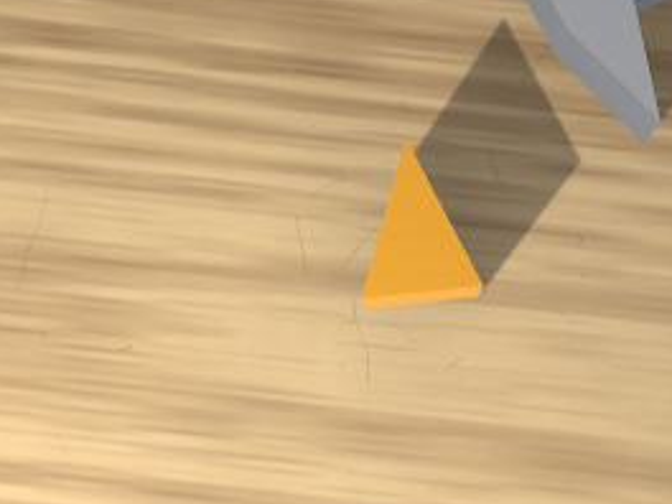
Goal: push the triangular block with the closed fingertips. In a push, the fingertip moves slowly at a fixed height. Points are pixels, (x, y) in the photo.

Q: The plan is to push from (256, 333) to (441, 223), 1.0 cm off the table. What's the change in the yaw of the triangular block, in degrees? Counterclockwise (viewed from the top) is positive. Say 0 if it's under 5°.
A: 0
